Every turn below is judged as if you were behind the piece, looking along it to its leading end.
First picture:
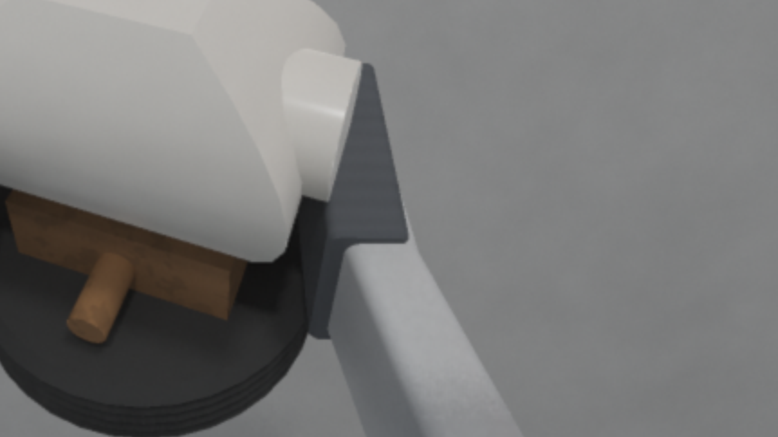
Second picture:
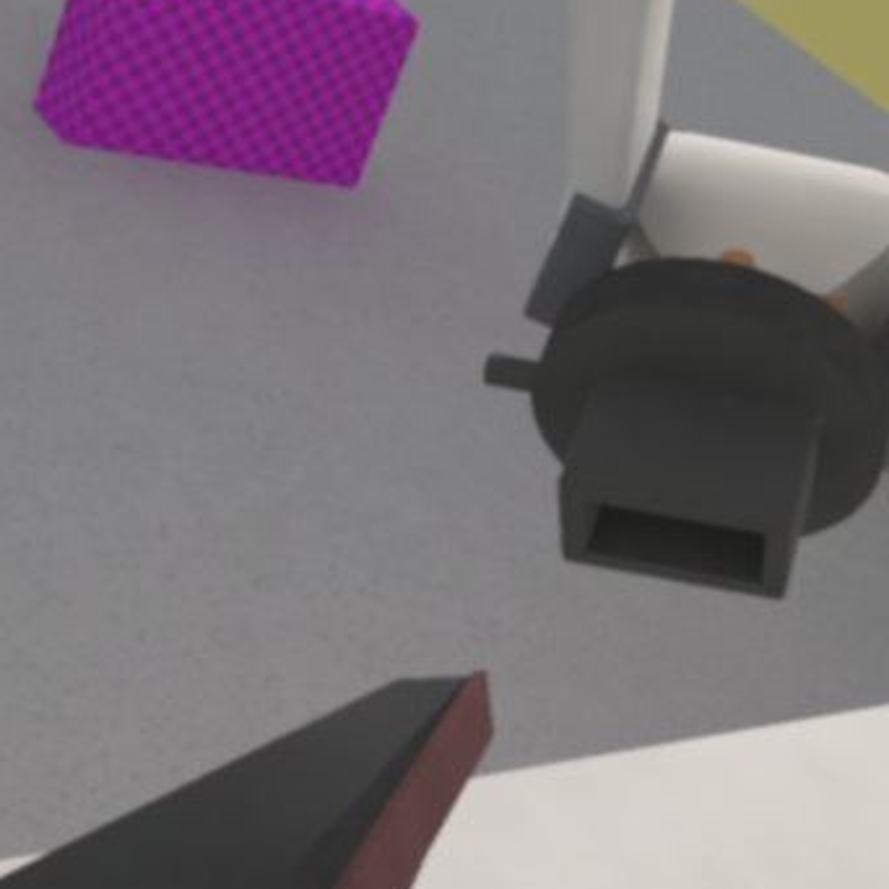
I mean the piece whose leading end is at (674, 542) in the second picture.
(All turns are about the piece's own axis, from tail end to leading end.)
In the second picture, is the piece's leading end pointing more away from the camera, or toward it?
toward
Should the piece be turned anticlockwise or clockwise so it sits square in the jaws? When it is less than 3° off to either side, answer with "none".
anticlockwise
